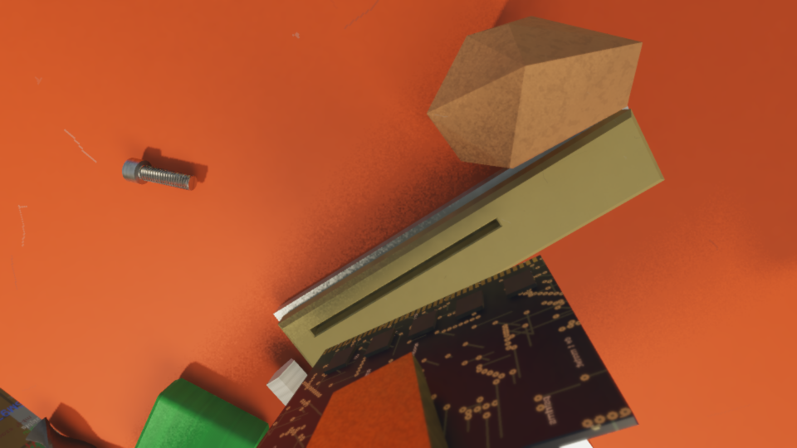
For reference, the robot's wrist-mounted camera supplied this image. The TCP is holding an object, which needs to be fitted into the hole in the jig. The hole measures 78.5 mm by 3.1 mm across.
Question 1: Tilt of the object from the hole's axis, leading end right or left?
Right
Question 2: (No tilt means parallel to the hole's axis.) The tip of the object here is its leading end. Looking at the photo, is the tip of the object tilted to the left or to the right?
To the right.
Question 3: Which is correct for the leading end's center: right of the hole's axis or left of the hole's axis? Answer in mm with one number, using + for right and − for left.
7.5
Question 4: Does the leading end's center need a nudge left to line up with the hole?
Yes
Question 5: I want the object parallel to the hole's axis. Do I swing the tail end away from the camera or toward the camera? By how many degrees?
Away, 3°
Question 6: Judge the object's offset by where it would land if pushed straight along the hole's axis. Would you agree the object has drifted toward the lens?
No
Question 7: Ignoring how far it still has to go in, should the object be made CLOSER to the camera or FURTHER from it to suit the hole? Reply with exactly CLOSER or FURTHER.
CLOSER
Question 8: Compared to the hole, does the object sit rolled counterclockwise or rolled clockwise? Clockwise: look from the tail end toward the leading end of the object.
Clockwise
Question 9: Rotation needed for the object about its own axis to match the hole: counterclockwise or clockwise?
Counterclockwise
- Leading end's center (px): (424, 308)
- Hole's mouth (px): (401, 280)
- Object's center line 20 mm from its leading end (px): (415, 340)
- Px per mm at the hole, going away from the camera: 2.6
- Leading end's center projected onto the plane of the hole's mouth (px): (422, 287)
